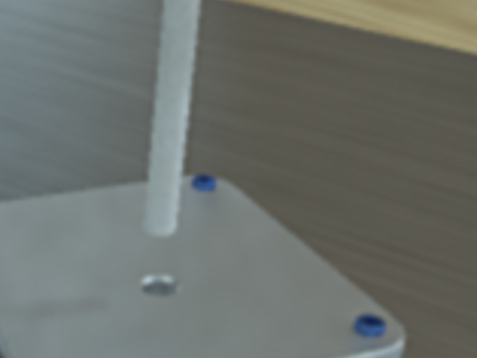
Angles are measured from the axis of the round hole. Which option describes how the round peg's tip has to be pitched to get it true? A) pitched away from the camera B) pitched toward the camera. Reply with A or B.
A

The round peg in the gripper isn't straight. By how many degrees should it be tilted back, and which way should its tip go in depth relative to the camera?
4°, tip away from the camera

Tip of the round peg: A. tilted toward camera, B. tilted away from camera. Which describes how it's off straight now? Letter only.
A

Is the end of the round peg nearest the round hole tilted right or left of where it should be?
left

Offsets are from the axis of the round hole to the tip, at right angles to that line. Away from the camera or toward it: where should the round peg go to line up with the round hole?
Away from it

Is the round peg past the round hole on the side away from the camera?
No

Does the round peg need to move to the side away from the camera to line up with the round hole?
Yes
